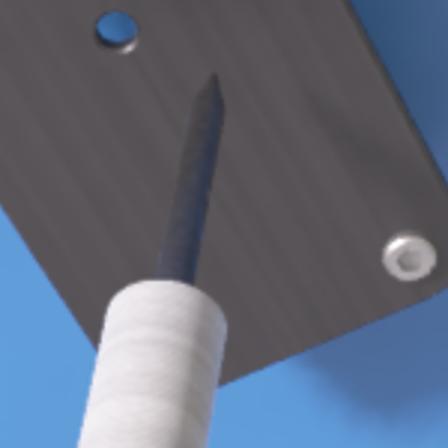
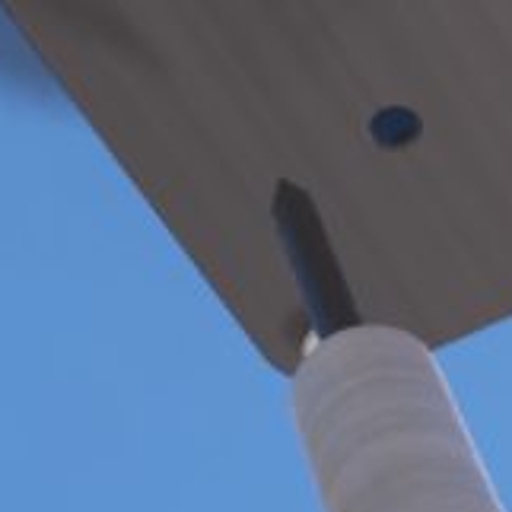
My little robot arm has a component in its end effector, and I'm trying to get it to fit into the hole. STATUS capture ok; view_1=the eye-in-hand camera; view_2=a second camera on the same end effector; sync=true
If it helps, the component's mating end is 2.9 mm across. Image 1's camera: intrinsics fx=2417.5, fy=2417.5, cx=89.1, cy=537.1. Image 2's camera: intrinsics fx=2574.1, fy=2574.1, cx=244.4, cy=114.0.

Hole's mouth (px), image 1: [116, 32]
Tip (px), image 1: [214, 74]
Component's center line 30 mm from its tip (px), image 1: [164, 337]
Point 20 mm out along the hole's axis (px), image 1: [107, 154]
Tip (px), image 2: [281, 180]
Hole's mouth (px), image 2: [394, 128]
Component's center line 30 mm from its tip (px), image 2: [370, 405]
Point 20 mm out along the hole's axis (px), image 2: [422, 315]
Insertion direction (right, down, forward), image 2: [-0.04, -0.58, 0.81]
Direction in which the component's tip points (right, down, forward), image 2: [-0.15, -0.40, 0.90]
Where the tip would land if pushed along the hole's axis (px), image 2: [276, 126]
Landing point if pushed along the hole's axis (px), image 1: [214, 39]

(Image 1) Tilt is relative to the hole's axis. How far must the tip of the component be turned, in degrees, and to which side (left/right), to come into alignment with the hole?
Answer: 6 degrees, left

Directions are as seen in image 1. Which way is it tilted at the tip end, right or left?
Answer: right

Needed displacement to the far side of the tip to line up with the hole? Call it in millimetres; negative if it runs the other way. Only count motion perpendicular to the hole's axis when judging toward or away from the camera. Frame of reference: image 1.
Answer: -0.3

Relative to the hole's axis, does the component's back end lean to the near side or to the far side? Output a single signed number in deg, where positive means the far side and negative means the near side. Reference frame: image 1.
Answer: +12
